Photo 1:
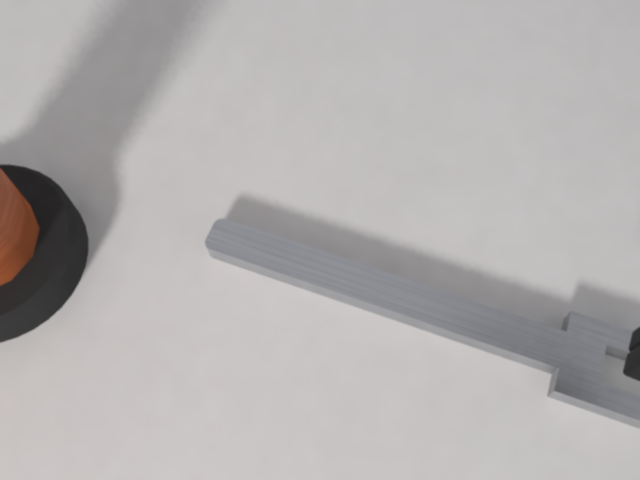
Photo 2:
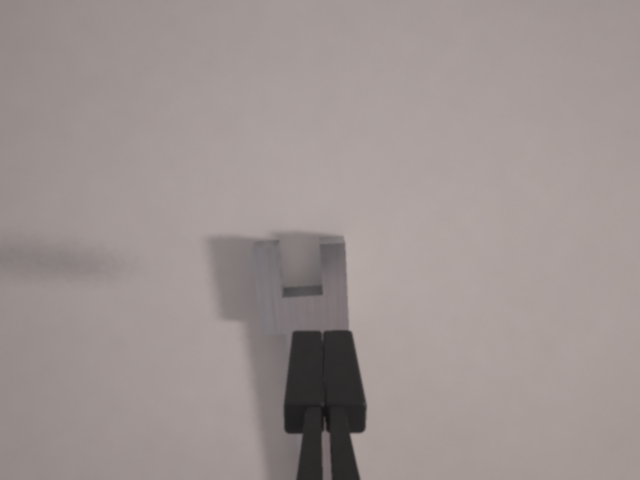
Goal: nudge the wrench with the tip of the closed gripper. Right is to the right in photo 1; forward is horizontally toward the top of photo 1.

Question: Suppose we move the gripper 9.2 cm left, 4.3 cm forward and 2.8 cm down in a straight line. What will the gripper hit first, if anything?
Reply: Nothing
